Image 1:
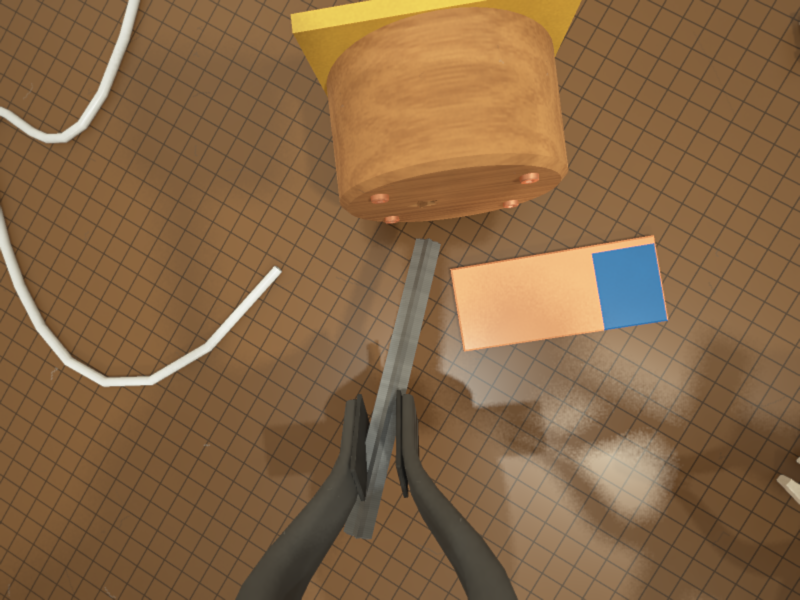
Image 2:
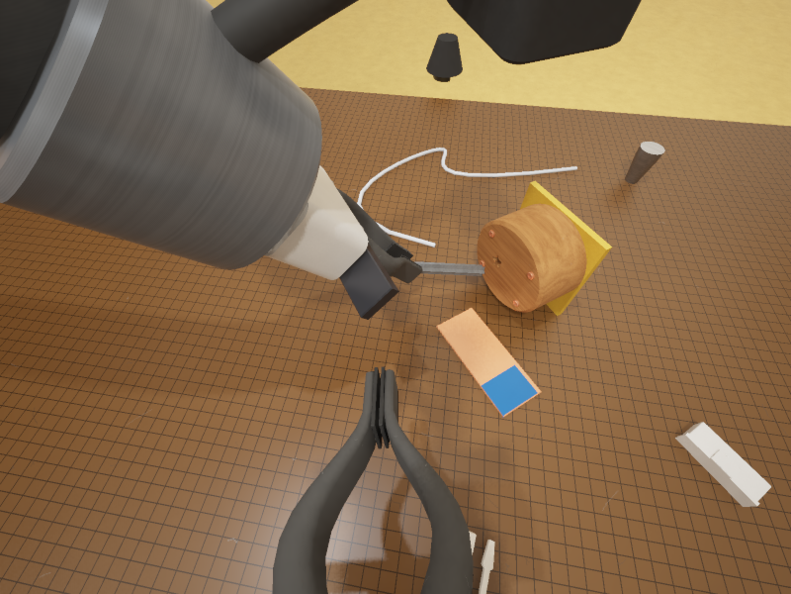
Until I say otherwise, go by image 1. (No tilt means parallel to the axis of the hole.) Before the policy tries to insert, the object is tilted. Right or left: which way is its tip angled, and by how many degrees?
Right, 19 degrees
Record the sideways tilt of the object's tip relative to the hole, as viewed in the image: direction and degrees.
Right, 19°
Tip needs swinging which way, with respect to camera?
Toward the camera.
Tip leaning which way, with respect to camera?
Away from the camera.
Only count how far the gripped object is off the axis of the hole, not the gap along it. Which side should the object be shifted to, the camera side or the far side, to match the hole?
The camera side, 3.3 mm.
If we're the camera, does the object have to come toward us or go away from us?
toward us
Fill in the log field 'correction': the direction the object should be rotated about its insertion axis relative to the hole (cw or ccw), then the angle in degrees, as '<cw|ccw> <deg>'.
ccw 21
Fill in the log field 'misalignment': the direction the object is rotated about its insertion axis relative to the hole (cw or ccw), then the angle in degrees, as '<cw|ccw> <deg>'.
cw 21
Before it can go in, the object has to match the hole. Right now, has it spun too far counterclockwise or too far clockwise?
clockwise
